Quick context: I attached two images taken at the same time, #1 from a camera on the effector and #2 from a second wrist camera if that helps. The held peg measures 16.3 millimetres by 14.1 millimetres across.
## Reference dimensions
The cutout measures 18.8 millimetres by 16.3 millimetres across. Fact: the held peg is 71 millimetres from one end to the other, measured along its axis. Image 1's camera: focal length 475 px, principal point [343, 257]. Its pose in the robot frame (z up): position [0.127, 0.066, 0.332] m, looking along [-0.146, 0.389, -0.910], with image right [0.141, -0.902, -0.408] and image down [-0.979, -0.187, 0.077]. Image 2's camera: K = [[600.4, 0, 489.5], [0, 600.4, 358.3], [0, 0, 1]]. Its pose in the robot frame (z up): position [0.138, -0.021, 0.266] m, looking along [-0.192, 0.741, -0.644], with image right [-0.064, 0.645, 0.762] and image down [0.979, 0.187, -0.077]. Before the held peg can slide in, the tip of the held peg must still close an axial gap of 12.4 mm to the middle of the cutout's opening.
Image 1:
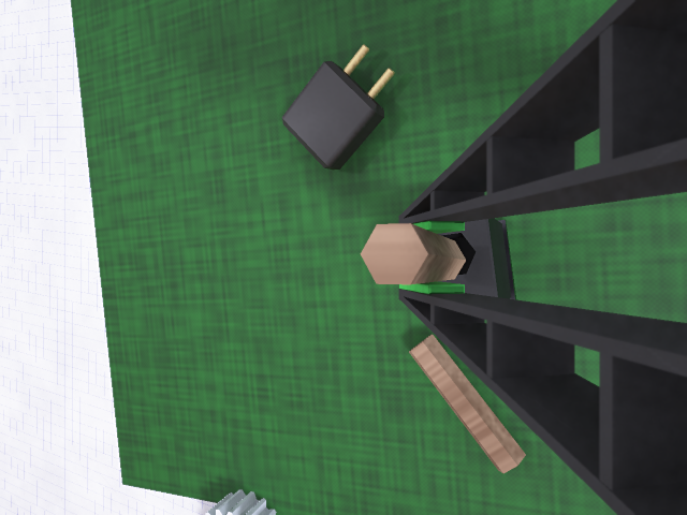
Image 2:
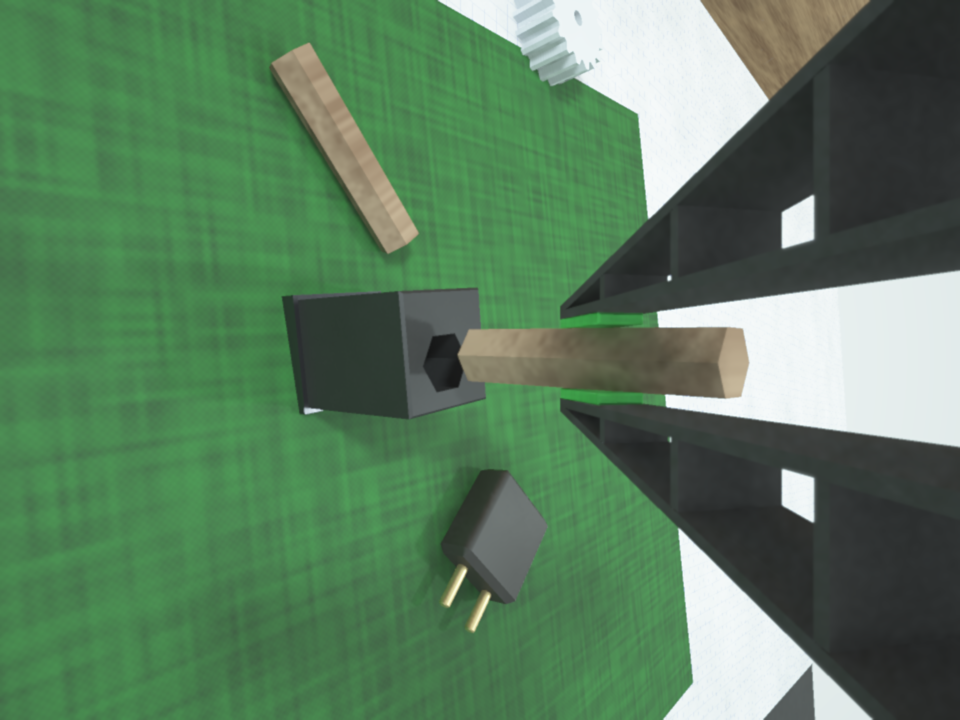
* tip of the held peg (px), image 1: [443, 260]
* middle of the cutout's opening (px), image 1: [451, 254]
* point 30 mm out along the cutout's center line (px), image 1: [432, 253]
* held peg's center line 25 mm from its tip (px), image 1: [430, 258]
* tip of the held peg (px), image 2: [478, 355]
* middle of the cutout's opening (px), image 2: [445, 362]
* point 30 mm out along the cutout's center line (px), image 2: [529, 364]
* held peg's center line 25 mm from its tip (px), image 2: [550, 357]
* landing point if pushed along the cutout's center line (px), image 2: [446, 355]
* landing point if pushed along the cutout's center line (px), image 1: [450, 260]

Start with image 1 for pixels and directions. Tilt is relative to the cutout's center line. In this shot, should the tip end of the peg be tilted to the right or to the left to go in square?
It should be tilted to the right.

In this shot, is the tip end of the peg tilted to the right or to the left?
It's tilted to the left.

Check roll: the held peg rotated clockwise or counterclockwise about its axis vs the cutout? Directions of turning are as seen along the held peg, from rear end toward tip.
clockwise

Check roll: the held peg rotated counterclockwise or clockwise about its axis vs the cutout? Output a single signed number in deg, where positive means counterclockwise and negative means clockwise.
-7

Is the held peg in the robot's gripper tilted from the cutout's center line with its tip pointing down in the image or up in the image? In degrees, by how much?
1° down

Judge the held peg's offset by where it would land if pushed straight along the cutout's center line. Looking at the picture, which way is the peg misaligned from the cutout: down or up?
Down

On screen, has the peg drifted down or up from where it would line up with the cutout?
Down

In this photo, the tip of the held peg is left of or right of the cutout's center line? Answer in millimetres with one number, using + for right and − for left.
0

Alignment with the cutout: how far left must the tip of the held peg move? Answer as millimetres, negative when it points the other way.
0
